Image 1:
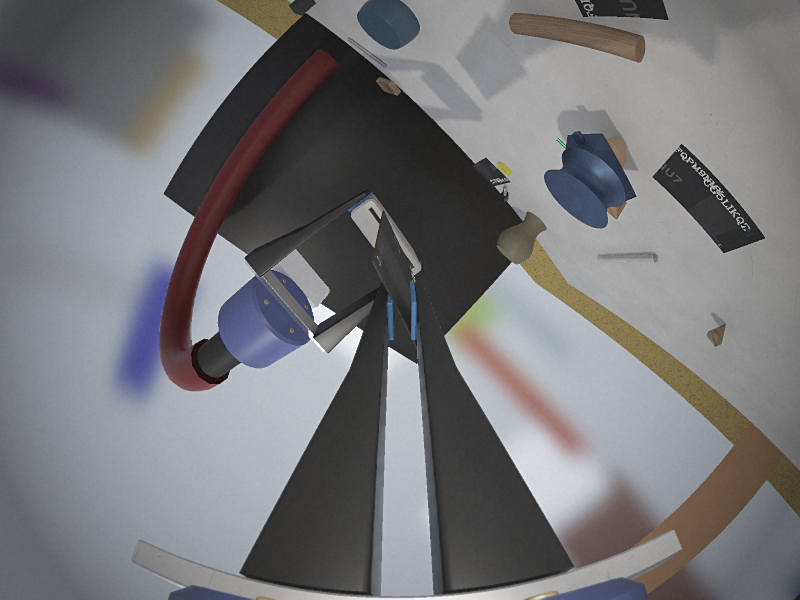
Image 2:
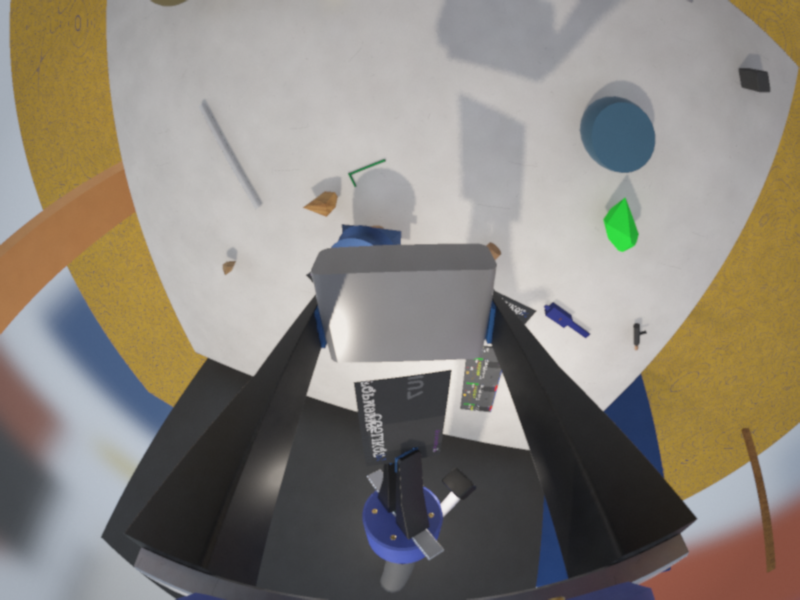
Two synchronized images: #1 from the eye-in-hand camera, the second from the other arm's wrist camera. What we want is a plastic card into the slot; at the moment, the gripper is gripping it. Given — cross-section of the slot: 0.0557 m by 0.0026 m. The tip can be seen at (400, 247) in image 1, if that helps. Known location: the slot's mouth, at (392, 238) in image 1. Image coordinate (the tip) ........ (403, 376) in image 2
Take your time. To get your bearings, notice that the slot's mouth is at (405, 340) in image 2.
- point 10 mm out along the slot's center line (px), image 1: (393, 242)
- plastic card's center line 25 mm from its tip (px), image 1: (400, 262)
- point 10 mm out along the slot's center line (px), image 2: (406, 355)
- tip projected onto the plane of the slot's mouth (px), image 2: (402, 335)
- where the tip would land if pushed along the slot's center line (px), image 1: (397, 238)
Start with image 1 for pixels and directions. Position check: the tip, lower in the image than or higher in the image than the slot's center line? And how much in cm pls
0.06 cm higher
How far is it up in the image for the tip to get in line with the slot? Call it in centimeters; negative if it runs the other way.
-0.06
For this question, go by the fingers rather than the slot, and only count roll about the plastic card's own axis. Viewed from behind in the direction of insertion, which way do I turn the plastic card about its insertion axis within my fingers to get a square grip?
Clockwise
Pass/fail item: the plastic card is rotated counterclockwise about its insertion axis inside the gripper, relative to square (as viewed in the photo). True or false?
True
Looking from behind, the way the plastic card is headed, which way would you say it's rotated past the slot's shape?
Clockwise.
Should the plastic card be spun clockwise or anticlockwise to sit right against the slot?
anticlockwise
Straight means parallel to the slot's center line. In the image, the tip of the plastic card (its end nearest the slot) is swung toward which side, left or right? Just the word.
right
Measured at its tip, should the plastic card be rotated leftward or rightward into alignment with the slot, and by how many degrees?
Leftward, 4°
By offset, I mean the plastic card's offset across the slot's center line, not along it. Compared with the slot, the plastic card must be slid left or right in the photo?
Left
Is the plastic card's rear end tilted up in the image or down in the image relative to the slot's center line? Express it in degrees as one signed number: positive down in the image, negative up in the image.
5
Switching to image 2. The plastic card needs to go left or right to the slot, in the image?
Right
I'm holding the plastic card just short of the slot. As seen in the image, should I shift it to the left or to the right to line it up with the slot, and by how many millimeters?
To the right, 1.5 mm
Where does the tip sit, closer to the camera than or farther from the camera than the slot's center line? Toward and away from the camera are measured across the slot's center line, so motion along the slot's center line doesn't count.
farther
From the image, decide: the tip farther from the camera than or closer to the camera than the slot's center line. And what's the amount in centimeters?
0.34 cm farther
